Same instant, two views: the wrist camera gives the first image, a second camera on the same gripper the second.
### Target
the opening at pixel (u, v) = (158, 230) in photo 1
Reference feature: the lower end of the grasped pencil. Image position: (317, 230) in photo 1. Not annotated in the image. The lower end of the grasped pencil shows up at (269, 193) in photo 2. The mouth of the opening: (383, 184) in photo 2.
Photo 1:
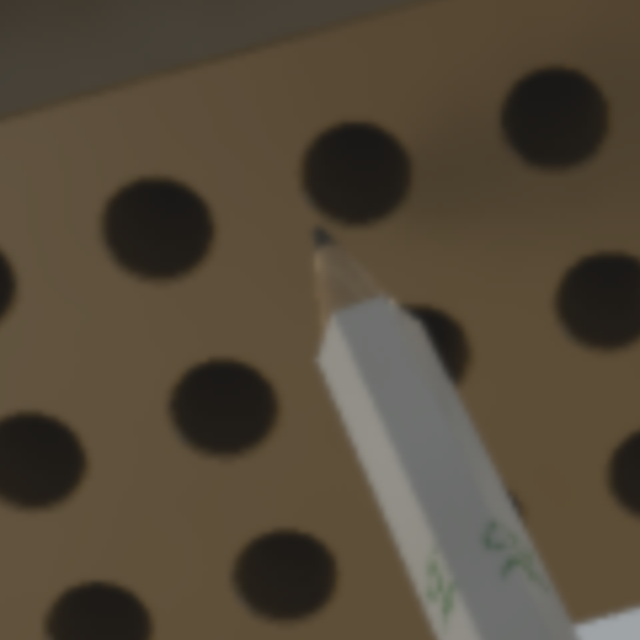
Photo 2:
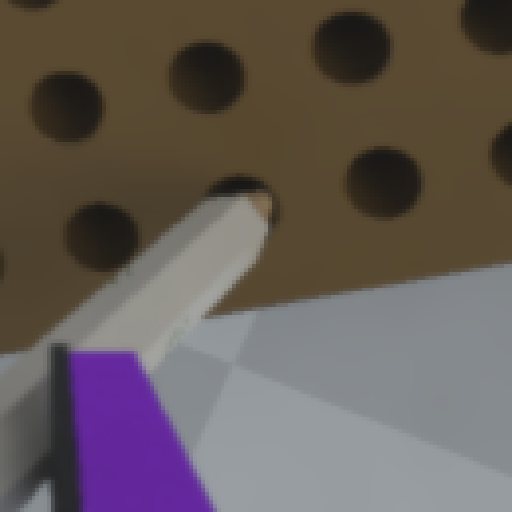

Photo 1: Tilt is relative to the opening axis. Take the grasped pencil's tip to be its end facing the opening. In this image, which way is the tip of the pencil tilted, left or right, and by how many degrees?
Left, 16 degrees
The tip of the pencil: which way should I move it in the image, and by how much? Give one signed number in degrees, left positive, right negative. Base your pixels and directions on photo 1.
-16°
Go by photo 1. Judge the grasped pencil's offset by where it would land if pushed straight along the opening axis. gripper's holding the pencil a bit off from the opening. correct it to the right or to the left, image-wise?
to the left
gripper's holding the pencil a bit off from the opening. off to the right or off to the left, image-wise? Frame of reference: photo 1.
to the right
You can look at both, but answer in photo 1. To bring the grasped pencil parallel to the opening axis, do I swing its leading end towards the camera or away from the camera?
away
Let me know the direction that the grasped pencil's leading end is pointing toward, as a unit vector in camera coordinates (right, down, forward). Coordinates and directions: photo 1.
[-0.34, -0.50, 0.80]
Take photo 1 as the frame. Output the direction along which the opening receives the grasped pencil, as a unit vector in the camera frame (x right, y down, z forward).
[-0.10, -0.39, 0.92]
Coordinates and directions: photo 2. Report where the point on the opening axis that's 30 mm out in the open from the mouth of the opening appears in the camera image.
(406, 304)
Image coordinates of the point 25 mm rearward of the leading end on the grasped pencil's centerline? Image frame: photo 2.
(211, 249)
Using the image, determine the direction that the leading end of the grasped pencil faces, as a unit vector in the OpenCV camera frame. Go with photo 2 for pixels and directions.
[0.39, -0.08, 0.92]
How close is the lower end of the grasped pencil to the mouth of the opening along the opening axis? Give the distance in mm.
2.7 mm
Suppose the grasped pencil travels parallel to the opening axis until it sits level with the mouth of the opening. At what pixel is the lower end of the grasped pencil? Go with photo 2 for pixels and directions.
(268, 184)
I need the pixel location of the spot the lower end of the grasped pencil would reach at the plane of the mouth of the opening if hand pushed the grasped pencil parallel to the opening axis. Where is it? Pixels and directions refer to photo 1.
(318, 218)
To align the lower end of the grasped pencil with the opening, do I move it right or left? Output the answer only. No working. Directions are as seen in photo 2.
right
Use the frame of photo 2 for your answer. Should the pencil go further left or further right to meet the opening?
right
